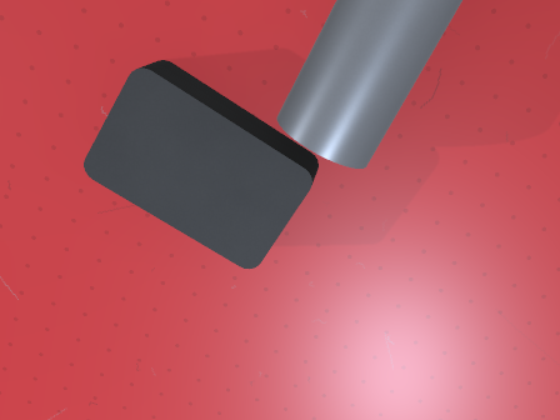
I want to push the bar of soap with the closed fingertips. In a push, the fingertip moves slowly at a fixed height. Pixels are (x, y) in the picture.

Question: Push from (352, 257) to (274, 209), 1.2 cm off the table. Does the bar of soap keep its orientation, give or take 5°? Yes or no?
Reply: Yes
